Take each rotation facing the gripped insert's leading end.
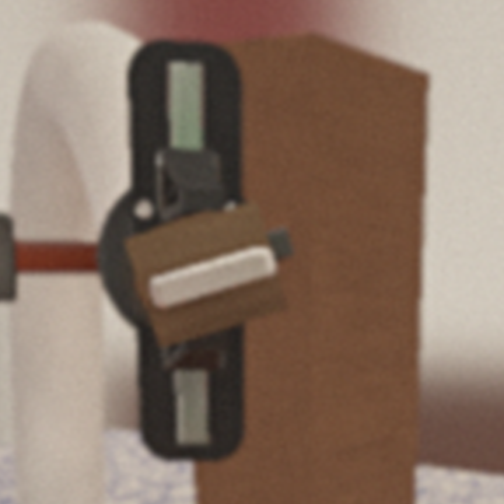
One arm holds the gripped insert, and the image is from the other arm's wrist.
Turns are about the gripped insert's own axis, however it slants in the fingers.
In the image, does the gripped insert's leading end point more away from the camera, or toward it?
toward
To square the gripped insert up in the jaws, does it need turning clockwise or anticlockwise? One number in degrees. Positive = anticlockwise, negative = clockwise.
-17
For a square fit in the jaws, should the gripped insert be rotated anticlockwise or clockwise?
clockwise
